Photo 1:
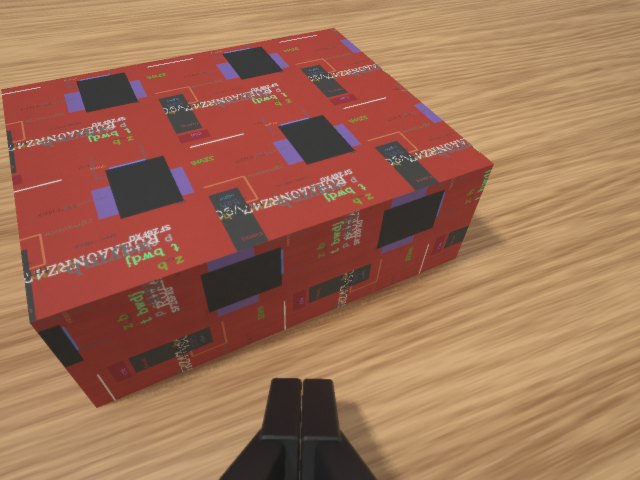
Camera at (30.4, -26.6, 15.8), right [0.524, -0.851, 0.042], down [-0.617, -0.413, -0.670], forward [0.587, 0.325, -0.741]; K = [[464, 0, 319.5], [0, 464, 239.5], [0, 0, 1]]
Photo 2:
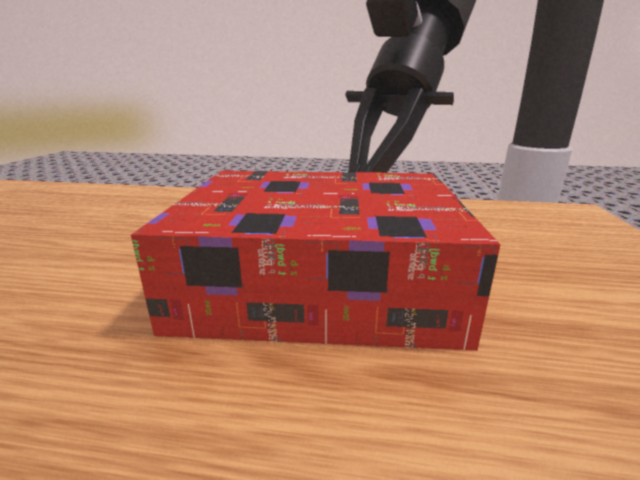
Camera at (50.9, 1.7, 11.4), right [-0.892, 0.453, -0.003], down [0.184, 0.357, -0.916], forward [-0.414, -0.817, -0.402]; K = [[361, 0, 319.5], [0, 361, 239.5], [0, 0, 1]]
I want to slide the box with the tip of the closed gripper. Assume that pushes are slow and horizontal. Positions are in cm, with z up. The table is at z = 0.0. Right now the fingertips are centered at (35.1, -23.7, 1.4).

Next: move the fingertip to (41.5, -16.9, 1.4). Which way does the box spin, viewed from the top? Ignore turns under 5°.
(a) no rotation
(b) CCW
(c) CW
a
